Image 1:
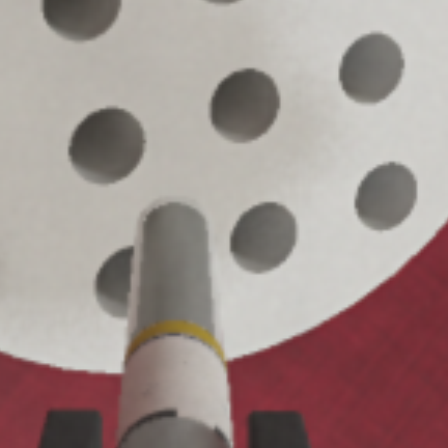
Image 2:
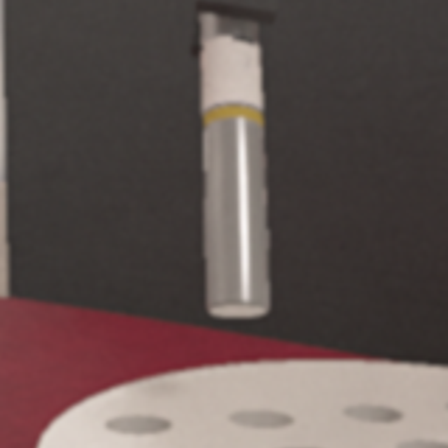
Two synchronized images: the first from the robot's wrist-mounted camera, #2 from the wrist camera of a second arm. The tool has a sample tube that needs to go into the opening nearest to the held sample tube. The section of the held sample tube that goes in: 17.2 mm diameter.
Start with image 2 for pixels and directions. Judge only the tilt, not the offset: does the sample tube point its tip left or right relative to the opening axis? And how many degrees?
Right, 2 deg

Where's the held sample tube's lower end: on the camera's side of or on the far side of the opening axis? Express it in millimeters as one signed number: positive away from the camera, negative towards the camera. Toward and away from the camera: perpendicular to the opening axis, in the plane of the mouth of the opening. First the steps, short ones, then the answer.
Image 2: tip at (237, 311), opening at (261, 418)
Image 1: tip at (175, 231), opening at (107, 146)
Let g be the gap along the axis, d the offset away from image 2's camera, and s the offset to the right in image 2
s ≈ -7.7 mm
In image 2 it looks 29.4 mm out along the axis: 0.96 g + 0.28 d = 29.4
In image 1 it looks 23.1 mm out along the axis: 0.45 g - 0.66 d - 0.6 s = 23.1
Solving: g = 32.4 mm, d = -5.9 mm
So: -5.9

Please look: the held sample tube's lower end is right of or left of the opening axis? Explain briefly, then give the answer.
Tip at (237, 311), opening at (261, 418)
Gap along the axis ≈ 32.4 mm
Pushed straight in, it lands at (234, 423)
Its miss has a component of 26.7 px left
Scale that way ≈ 3.45 px/mm
Offset = 26.7 / 3.45 = 7.7 mm
So: Left

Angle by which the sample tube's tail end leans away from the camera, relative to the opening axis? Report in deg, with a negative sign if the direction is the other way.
21
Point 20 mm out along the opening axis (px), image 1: (135, 176)
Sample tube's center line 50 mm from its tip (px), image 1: (174, 354)
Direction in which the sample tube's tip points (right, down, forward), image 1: [0.02, -0.17, 0.99]
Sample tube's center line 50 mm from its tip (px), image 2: (233, 144)
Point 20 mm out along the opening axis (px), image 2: (263, 351)
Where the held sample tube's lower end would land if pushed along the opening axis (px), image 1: (126, 177)

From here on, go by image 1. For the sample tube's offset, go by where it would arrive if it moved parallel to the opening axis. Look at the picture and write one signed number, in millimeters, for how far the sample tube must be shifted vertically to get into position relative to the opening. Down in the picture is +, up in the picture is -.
-8.5 mm

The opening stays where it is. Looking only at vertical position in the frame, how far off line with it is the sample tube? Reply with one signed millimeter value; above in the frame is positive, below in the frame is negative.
-8.5 mm
